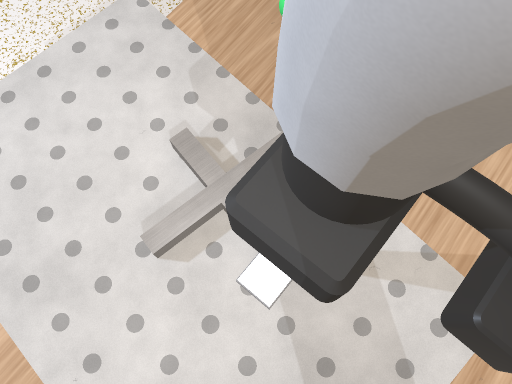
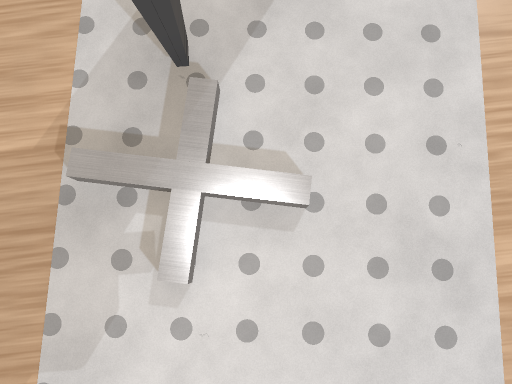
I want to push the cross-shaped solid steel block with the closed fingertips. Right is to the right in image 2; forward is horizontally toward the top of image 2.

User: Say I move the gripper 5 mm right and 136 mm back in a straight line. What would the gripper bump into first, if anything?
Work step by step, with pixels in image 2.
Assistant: Path of the gripper's tip: (183, 55) to (184, 274)
Height above the table: 8 mm to 8 mm
After 15 mm, a finger hits the cross-shaped solid steel block at (188, 85).
Answer: The cross-shaped solid steel block
